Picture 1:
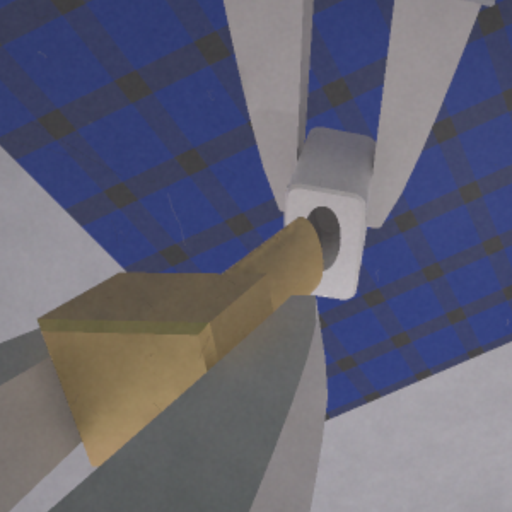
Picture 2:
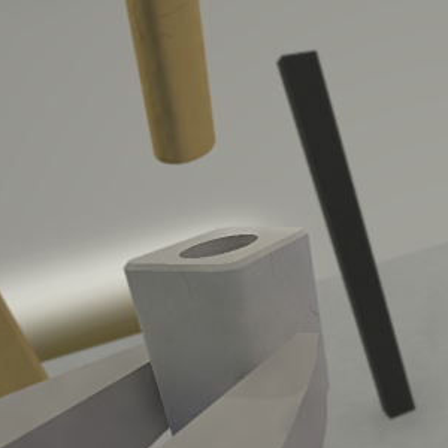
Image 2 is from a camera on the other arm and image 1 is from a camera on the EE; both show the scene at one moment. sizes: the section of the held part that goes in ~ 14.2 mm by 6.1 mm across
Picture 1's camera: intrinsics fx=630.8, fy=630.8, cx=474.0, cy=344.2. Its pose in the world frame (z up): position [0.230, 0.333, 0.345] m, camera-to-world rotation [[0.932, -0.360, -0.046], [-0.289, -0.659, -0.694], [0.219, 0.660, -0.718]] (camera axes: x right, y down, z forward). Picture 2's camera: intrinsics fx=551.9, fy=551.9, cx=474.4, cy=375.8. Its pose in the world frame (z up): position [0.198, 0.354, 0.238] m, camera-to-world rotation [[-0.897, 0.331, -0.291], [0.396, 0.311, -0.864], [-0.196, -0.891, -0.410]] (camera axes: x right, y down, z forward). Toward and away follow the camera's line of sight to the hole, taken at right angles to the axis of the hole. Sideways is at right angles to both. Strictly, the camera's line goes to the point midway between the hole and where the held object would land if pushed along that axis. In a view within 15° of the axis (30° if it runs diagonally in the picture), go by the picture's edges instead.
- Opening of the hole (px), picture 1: (321, 239)
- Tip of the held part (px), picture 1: (306, 253)
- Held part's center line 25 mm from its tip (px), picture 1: (248, 306)
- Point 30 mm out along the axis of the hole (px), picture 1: (296, 331)
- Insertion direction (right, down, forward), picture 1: [-0.04, -0.65, 0.76]
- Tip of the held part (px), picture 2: (186, 144)
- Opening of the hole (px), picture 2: (221, 245)
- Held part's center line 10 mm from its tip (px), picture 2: (172, 53)
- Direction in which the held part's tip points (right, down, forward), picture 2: [-0.17, 0.77, 0.61]
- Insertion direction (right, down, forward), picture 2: [0.01, 0.90, 0.43]
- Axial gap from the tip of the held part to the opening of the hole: 13 mm
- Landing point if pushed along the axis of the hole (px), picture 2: (210, 253)
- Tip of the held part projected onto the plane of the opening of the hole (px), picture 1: (317, 217)
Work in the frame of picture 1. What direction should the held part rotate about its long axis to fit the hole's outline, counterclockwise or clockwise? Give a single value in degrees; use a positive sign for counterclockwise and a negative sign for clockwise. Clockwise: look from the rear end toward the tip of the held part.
-15
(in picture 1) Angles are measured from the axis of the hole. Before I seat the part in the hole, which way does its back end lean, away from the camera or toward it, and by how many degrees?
Toward the camera, by 10 degrees.
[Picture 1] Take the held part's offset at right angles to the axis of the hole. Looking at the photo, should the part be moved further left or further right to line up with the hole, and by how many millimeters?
Further right, 2 mm
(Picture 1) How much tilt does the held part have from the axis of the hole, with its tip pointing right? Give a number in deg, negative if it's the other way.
13
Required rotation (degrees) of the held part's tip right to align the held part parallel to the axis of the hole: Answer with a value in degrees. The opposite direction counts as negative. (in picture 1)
-13
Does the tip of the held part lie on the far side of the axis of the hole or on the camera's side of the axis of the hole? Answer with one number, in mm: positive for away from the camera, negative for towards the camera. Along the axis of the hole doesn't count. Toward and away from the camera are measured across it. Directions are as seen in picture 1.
-5
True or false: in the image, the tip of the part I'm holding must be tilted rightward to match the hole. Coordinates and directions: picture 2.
True
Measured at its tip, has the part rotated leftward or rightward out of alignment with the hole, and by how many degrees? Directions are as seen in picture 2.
Leftward, 4°
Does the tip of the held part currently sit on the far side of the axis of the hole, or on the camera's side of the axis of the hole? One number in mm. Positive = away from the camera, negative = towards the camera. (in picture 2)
-5
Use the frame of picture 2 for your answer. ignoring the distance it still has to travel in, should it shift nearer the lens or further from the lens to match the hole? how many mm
further from the lens, 5 mm
